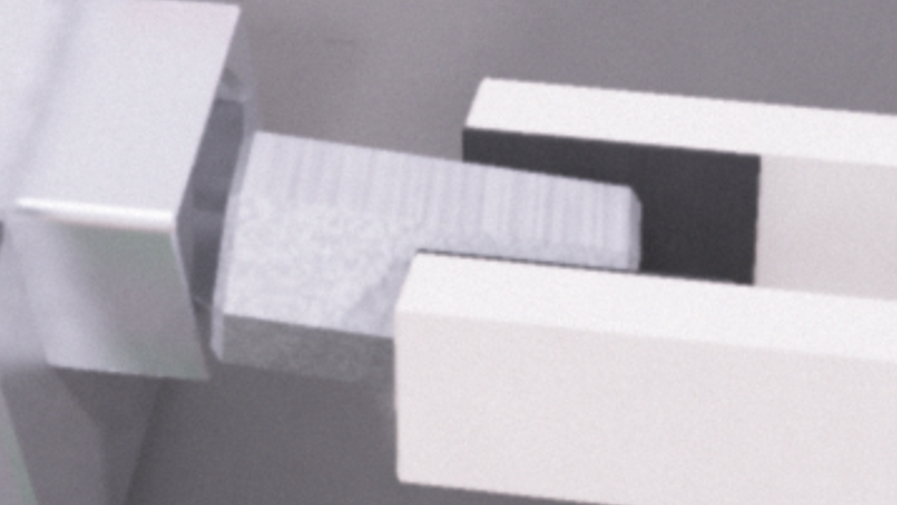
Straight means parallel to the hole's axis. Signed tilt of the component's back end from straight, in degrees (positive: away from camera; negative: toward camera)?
+11°
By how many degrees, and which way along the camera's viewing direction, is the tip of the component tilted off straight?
11° toward the camera
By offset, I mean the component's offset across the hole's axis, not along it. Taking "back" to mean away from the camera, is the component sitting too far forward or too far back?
too far forward
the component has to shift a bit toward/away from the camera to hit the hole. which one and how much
away, 6.1 mm
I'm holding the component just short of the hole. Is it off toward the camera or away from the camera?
It's off toward the camera.
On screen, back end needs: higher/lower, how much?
Higher, 3°
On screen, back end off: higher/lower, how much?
Lower, 3°
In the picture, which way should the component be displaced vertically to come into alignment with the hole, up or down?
Up
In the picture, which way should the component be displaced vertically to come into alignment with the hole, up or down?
Up
